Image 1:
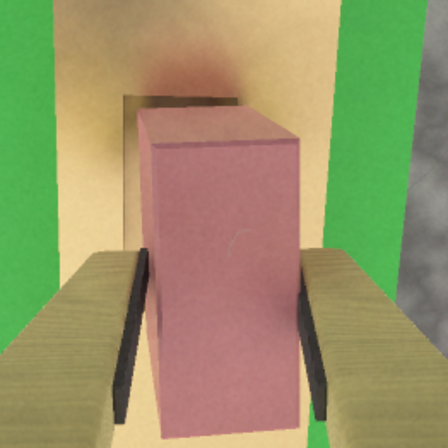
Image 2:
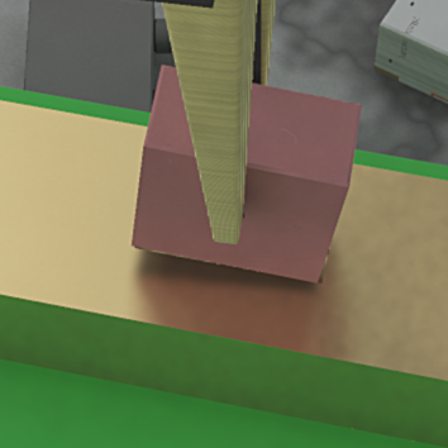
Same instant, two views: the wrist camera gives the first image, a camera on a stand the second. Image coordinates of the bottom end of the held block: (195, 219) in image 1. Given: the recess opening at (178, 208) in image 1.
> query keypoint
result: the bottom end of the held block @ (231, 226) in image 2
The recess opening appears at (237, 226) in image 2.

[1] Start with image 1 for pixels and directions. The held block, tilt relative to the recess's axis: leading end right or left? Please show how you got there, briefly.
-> Leading end at (195, 219)
30 mm back along its center line: (219, 271)
If it were straight, that would be at (207, 294)
The difference has a component of 14.5 px right
At about 7.72 px/mm, that's 14.5 / 7.72 = 1.9 mm
Its back end leans asin(1.9 / 30) = 4° that way, so its leading end points left
=> Left
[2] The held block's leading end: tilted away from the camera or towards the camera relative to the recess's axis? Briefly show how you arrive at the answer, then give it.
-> If it were straight, the held block would be seen about 19° from end-on
It's seen about 14° from end-on
Its back end leans 19 - 14 = 5° towards the camera, so its leading end points away from the camera
=> Away
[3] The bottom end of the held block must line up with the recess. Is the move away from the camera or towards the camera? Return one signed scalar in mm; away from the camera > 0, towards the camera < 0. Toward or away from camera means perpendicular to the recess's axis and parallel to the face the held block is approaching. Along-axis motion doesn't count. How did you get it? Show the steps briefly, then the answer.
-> Image 1: leading end at (195, 219), recess at (178, 208)
Image 2: leading end at (231, 226), recess at (237, 226)
Let g be the gap along the axis, d the offset away from image 1's camera, and s the offset to the right in image 1
s ≈ 2.5 mm
In image 1 it looks 2.2 mm out along the axis: 0.31 g + 0.95 d - 0.03 s = 2.2
In image 2 it looks -0.1 mm out along the axis: 0.52 g + 0.03 d - 0.85 s = -0.1
Solving: g = 3.8 mm, d = 1.1 mm
=> -1.1
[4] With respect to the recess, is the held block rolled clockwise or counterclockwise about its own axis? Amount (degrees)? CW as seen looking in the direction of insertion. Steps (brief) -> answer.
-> Across its leading end, its midline runs from (145, 222) to (244, 217)
Matched to the recess, that would run from (145, 220) to (244, 219)
So it's rolled about 2° counterclockwise
=> 2 degrees counterclockwise
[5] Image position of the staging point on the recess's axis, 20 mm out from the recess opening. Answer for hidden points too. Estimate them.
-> (182, 251)
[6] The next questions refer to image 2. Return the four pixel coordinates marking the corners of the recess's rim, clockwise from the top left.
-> (155, 172), (338, 205), (322, 283), (134, 248)
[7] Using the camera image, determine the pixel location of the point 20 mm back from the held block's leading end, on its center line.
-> (242, 177)
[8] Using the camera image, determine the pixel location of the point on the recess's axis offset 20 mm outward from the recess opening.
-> (238, 171)
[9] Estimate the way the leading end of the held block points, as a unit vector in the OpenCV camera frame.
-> [-0.09, 0.50, 0.86]
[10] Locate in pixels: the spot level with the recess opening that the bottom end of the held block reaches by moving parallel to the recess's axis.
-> (231, 237)
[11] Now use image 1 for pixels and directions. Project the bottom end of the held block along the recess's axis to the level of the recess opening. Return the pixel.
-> (194, 212)
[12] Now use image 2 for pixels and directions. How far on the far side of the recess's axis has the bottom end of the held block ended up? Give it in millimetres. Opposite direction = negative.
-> -2.5
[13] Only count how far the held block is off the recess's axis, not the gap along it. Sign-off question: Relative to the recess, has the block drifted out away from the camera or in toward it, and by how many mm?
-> In toward the camera, 2.5 mm
